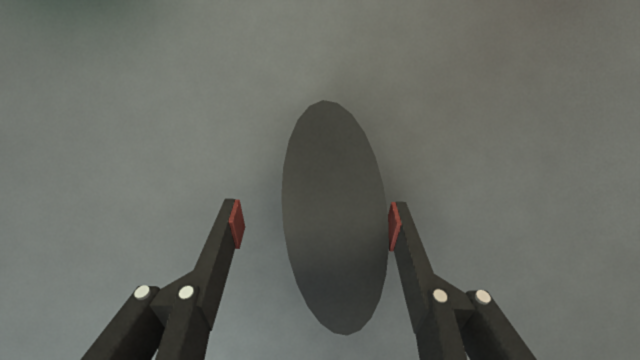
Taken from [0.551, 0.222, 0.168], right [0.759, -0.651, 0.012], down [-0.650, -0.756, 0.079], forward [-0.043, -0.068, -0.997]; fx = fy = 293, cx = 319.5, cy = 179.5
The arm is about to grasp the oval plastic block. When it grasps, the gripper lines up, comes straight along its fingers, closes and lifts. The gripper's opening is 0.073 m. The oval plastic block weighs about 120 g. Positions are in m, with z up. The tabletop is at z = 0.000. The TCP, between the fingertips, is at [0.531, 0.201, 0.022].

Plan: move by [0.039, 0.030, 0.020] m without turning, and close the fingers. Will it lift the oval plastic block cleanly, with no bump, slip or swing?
No.

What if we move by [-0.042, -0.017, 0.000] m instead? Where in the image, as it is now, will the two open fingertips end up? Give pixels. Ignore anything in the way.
[204, 290] and [346, 292]

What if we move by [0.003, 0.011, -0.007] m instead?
[236, 191] and [375, 194]

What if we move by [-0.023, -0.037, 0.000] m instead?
[257, 295] and [398, 297]
